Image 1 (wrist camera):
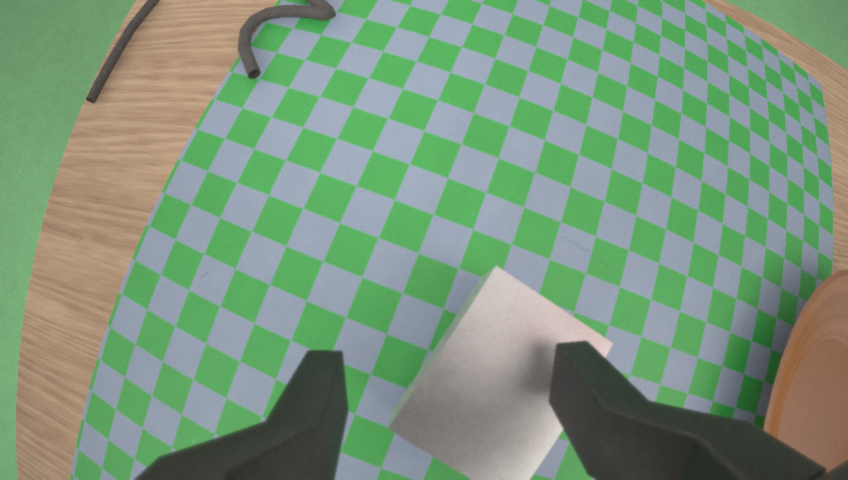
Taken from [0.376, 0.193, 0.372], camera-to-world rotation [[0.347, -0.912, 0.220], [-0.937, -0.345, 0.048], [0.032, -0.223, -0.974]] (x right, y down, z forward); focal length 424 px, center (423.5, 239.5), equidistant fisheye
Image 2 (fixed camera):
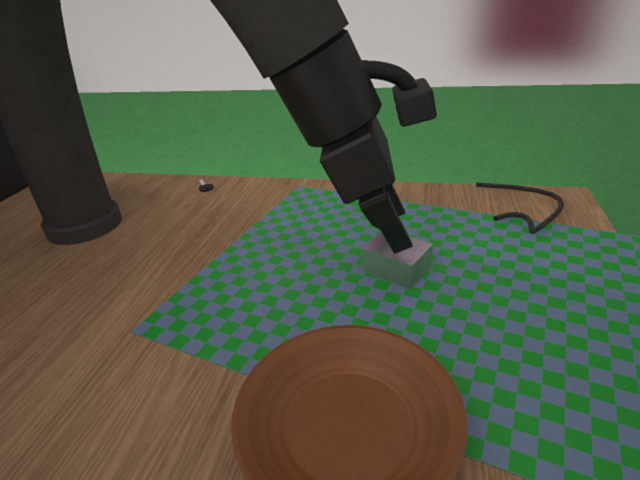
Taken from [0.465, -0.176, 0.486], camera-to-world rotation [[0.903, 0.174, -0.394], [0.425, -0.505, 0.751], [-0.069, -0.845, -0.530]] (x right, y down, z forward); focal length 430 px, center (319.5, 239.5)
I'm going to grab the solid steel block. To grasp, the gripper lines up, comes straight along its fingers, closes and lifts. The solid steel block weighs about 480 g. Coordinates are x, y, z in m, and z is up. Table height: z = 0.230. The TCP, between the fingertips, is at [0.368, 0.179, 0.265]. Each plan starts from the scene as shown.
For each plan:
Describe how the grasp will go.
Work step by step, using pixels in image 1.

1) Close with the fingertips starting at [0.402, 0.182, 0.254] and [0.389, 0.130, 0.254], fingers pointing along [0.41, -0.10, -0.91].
Open fingertips: [478, 262] and [621, 359]
Their height above the table: 0.024 m
Way in: clear.
The fingers overlap it by 0.007 m from their tips.
Width at the pads: 0.041 m
Once gripped, the pads press on it head-on.
Weight: about 480 g
Center of mass: [497, 382]
The pads can hold that.
Answer: It's held firmly, and lifts cleanly.

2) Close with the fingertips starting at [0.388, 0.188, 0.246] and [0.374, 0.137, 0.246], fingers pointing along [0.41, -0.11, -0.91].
Open fingertips: [439, 301] and [576, 396]
Their height above the table: 0.016 m
Way in: clear.
The fingers overlap it by 0.017 m from their tips.
Width at the pads: 0.041 m
Once gripped, the pads press on it head-on.
Weight: about 480 g
Center of mass: [497, 382]
The pads can hold that.
Answer: It's held firmly, and lifts cleanly.
